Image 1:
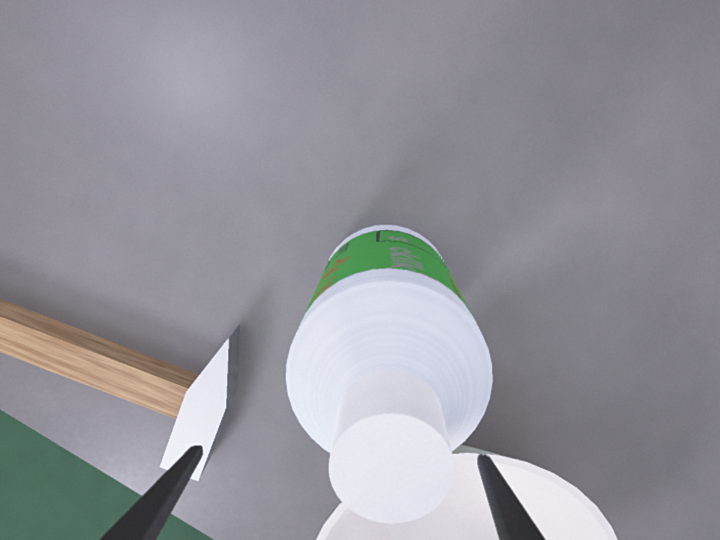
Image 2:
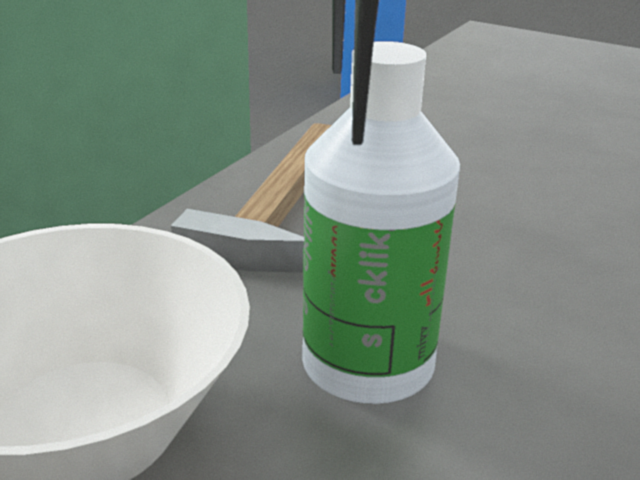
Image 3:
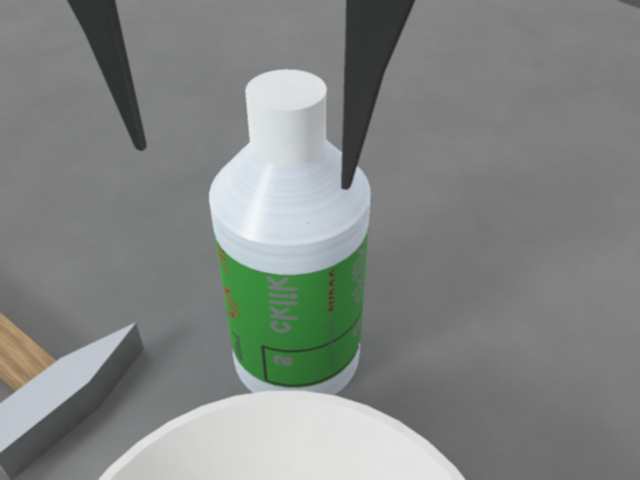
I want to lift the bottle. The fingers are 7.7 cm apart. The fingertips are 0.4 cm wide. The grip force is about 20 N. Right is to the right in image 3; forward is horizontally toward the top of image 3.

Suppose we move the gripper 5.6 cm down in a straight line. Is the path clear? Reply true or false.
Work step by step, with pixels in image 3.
Path of the gripper's tip: (240, 166) to (251, 272)
Height above the table: 12.3 cm to 6.7 cm
After 1.5 cm, a finger hits the bottle at (342, 215).
Answer: false
